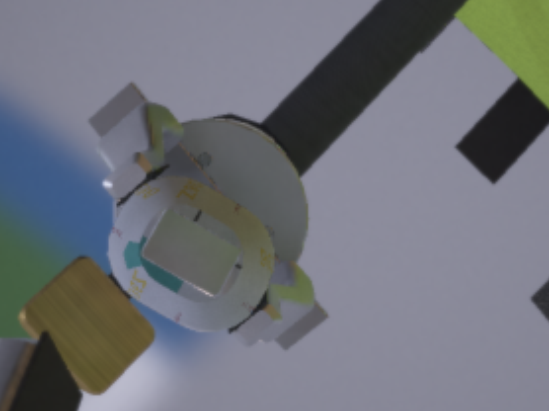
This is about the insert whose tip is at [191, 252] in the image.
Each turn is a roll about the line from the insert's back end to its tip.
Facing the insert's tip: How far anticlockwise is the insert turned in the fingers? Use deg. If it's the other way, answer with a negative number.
19

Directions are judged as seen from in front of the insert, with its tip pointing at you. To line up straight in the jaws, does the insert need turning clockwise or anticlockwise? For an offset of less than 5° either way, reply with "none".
Clockwise

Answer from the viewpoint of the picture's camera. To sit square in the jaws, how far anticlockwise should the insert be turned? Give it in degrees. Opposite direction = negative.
-19

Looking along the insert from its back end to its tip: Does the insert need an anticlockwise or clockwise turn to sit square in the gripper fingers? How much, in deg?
Anticlockwise, 19°
